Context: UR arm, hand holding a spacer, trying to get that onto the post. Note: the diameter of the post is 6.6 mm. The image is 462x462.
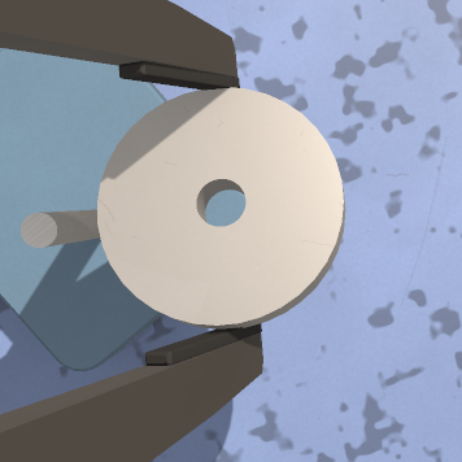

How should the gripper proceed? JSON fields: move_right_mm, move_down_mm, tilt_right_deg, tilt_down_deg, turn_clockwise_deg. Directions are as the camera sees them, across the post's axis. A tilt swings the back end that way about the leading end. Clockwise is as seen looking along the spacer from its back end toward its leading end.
{"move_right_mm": -36.4, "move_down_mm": 3.5, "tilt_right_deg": 3, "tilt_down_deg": 13, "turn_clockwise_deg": 0}
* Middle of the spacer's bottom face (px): (228,212)
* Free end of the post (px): (39,230)
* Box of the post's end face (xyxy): [20, 212, 57, 248]
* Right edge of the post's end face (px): (57,230)
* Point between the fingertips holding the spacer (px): (240,206)
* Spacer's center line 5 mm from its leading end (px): (224,206)

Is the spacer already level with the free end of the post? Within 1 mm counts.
No
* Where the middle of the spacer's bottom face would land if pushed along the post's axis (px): (236,211)
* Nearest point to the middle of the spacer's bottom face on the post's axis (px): (15,232)
